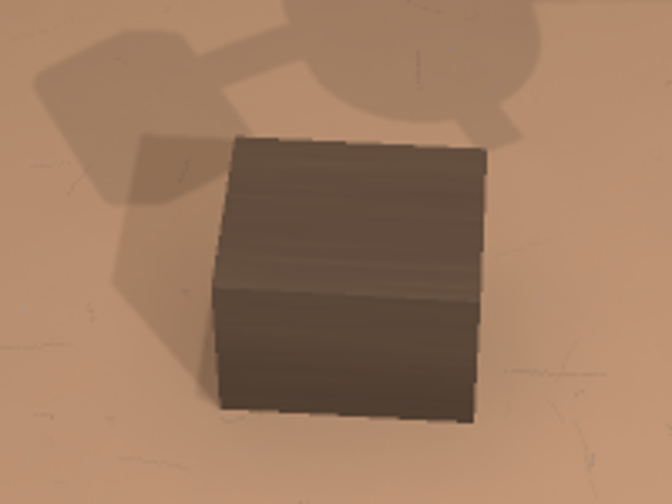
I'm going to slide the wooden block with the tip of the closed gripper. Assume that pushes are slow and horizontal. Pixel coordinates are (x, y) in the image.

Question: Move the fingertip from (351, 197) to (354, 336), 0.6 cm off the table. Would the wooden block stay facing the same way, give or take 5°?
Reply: Yes.
